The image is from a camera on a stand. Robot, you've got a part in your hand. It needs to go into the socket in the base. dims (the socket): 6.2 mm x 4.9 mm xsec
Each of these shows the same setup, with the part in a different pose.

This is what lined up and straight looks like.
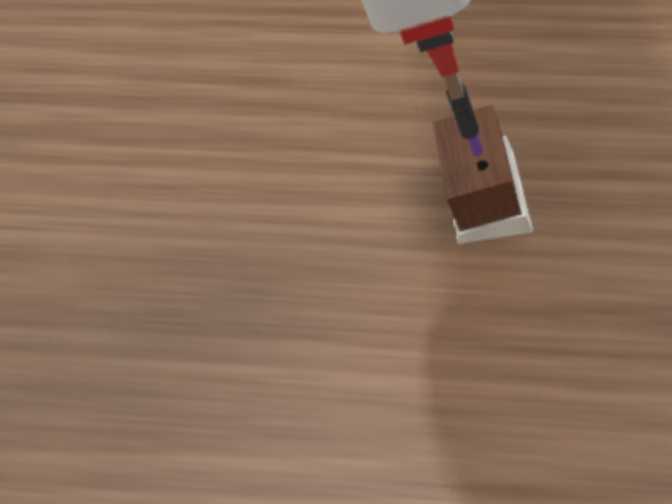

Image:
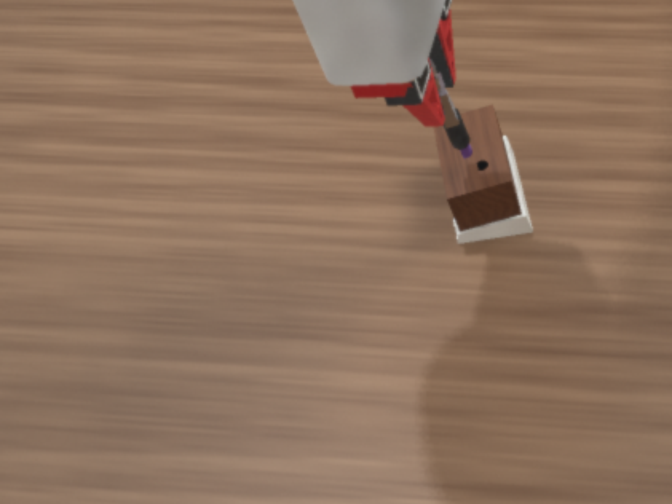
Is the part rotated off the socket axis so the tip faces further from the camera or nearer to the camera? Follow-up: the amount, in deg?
further, 21°
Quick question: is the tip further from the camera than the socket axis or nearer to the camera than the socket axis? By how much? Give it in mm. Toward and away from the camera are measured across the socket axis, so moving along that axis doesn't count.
further, 3 mm
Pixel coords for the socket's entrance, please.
(481, 165)
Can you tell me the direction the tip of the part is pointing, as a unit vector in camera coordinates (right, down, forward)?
[0.16, 0.26, 0.95]

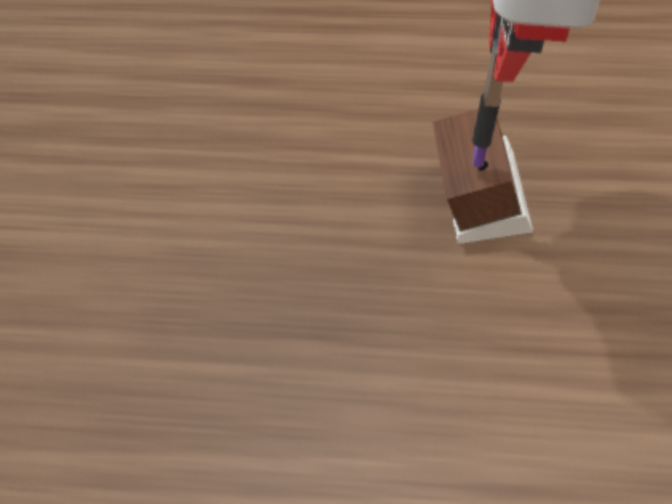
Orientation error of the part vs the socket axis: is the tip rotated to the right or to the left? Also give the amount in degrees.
left, 23°
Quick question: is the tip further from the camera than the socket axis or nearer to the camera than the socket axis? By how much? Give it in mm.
nearer, 3 mm
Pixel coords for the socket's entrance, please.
(481, 165)
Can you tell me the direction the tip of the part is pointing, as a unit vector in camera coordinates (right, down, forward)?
[-0.17, 0.63, 0.76]

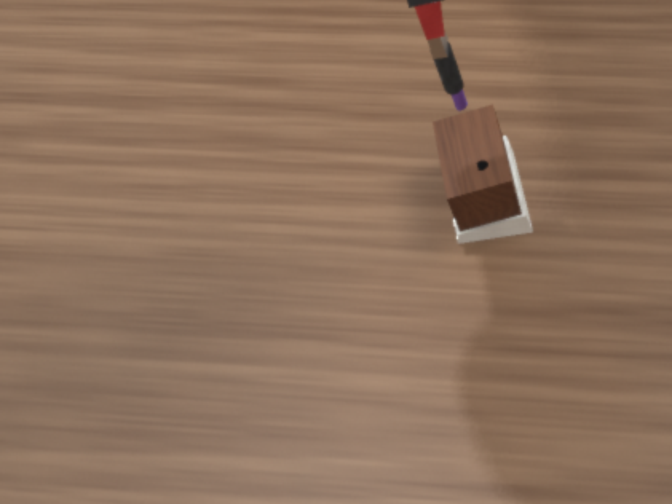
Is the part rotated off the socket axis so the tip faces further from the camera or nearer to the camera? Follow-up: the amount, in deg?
further, 9°
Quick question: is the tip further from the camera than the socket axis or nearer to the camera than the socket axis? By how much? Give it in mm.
further, 6 mm
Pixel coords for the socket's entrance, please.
(481, 165)
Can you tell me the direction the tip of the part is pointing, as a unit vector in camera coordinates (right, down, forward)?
[0.20, 0.45, 0.87]

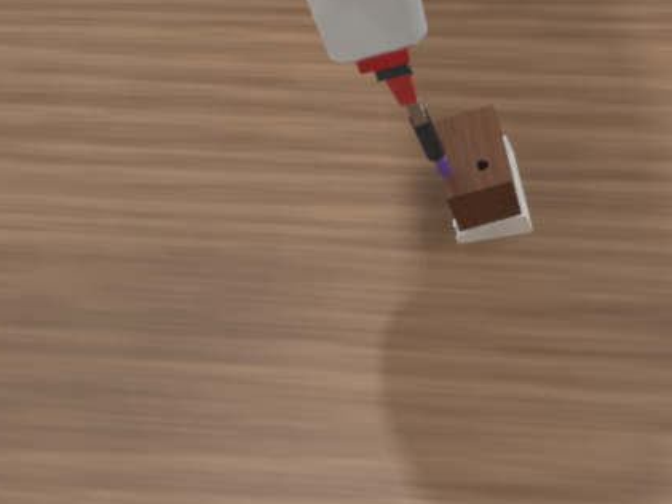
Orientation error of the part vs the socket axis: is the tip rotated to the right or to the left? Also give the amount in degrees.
right, 3°
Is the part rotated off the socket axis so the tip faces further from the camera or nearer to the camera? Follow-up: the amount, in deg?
further, 1°
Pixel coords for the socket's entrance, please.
(481, 165)
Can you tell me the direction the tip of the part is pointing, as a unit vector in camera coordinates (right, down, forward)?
[0.27, 0.55, 0.79]

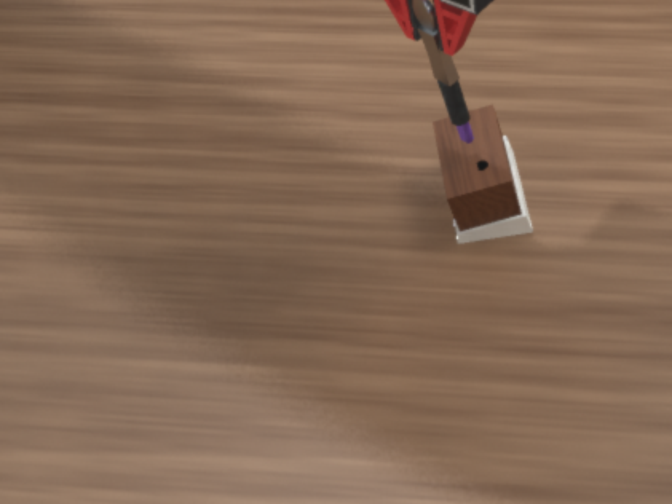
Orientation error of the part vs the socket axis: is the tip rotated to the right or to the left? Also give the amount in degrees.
left, 1°
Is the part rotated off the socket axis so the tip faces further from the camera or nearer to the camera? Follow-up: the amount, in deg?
0°
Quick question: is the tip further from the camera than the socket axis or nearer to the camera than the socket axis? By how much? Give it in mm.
further, 8 mm
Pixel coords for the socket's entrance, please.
(481, 165)
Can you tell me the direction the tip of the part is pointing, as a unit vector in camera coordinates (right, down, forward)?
[0.22, 0.58, 0.78]

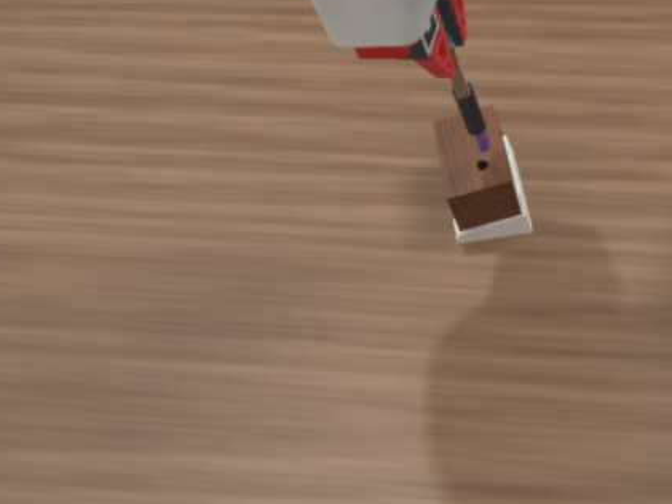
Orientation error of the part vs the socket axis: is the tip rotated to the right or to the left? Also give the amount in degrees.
right, 1°
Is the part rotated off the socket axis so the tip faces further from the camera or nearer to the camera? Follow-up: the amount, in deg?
further, 3°
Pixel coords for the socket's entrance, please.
(481, 165)
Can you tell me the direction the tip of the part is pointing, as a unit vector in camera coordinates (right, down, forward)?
[0.24, 0.53, 0.81]

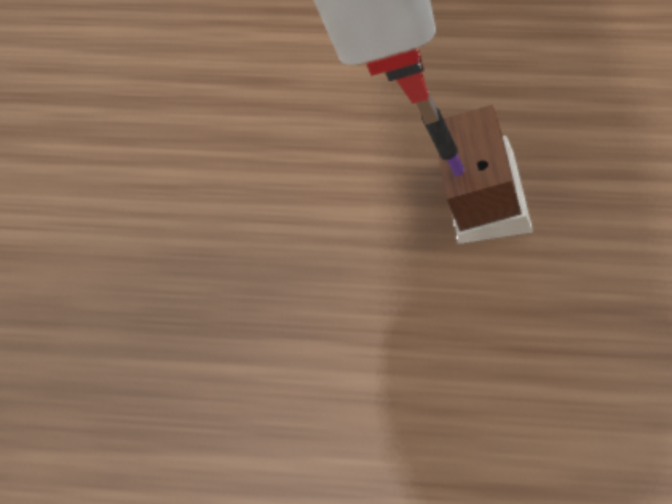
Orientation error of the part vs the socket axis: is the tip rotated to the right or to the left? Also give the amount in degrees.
right, 4°
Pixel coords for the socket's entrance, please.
(481, 165)
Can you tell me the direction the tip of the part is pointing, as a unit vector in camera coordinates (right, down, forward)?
[0.29, 0.56, 0.78]
